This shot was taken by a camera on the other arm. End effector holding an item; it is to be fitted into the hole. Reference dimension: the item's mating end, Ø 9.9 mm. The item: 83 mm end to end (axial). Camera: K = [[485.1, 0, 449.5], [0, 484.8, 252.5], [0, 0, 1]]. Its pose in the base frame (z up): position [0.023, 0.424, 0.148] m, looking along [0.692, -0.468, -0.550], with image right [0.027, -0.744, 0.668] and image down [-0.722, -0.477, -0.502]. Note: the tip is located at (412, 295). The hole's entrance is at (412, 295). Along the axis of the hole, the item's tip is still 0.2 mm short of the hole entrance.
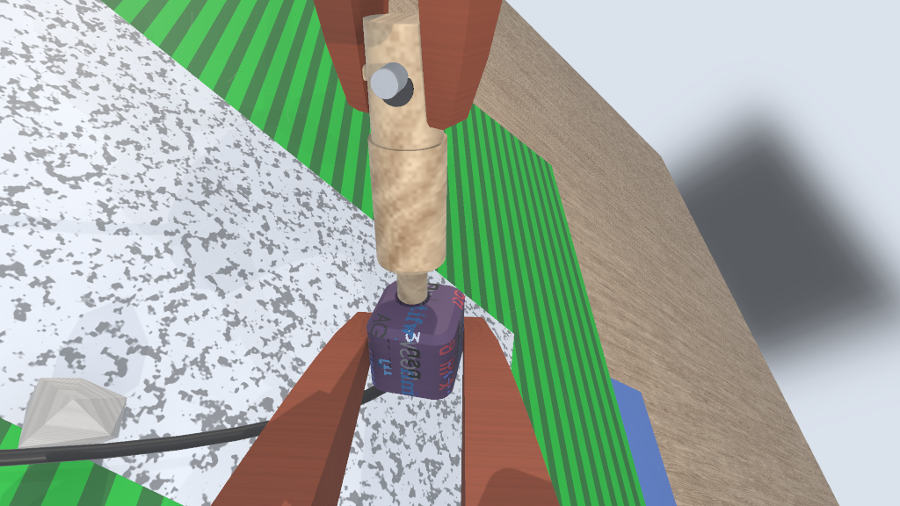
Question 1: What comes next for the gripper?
It's lined up and straight, so guide it straight in.
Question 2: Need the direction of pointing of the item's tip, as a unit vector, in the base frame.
[-0.24, -0.64, -0.73]
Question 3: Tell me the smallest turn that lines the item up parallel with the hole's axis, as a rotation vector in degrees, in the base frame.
[0, 0, 0]
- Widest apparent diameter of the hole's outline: 34 px
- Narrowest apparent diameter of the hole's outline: 21 px
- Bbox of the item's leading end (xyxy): [398, 287, 426, 304]
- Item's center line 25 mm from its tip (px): (410, 229)
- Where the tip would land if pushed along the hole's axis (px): (412, 295)
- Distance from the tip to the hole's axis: 0 mm
